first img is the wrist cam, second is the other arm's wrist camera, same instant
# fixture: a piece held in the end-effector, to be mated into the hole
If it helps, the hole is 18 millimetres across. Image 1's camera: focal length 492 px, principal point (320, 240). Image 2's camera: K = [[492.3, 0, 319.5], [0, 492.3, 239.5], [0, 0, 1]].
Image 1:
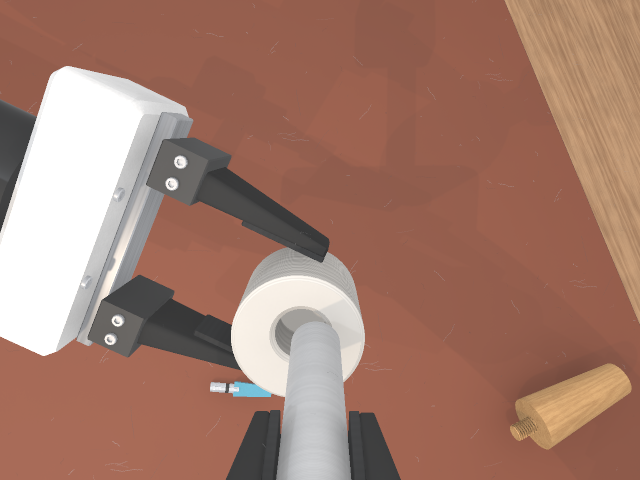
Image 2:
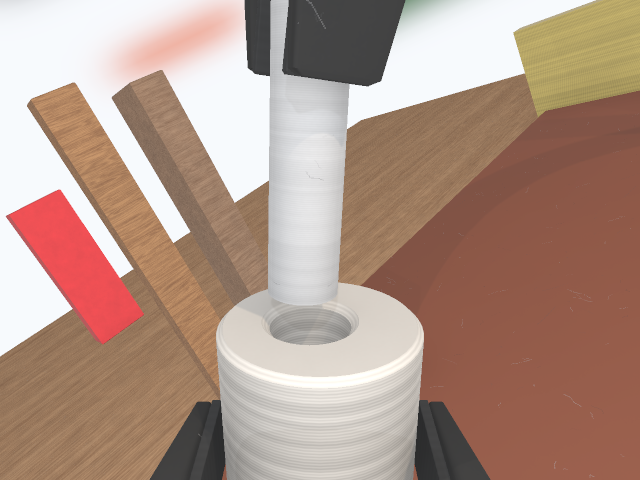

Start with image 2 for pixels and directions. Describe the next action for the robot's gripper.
Tilt the piece's rear end 2° left, pivoting on its tip. Move the piece 2 mm right and 4 mm to the near side. Then push it straight in.
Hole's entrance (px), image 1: (301, 336)
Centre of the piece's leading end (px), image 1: (315, 343)
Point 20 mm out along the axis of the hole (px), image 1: (299, 366)
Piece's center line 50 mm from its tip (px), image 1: (314, 455)
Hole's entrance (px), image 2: (310, 319)
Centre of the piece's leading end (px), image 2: (302, 290)
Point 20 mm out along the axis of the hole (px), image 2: (309, 232)
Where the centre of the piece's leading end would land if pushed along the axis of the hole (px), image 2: (302, 310)
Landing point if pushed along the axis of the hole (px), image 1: (315, 336)
